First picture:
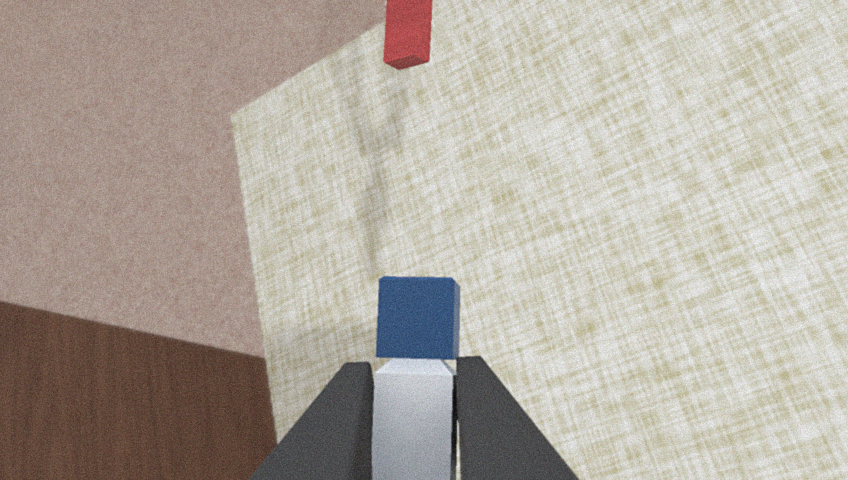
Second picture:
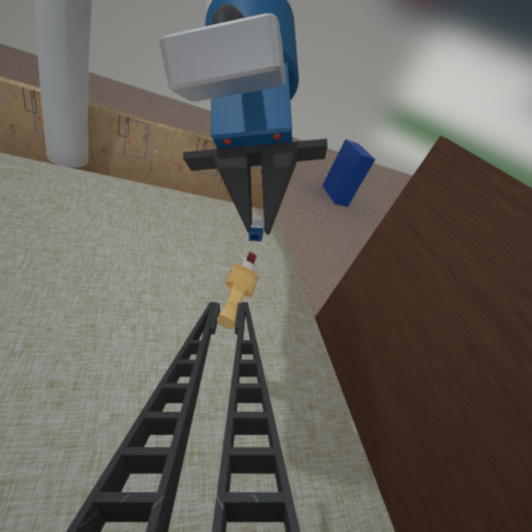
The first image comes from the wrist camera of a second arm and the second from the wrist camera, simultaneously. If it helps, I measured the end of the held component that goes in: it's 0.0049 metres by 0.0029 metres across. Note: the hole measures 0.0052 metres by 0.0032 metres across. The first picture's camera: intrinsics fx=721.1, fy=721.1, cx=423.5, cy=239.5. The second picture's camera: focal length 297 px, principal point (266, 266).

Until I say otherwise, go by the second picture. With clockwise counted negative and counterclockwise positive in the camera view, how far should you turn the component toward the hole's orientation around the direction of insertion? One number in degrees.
+29°

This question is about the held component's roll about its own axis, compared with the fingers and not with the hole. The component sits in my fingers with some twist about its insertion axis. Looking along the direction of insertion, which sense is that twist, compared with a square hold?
Clockwise

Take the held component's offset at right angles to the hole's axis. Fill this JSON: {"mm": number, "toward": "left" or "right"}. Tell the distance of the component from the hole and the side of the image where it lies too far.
{"mm": 2.3, "toward": "right"}

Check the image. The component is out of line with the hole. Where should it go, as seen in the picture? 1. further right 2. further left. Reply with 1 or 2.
2

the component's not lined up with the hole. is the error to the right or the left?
to the right

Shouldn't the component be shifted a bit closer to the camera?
No

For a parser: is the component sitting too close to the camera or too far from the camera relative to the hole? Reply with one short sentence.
It is too close to the camera.

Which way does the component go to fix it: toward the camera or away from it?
Away from the camera, 1.2 mm.
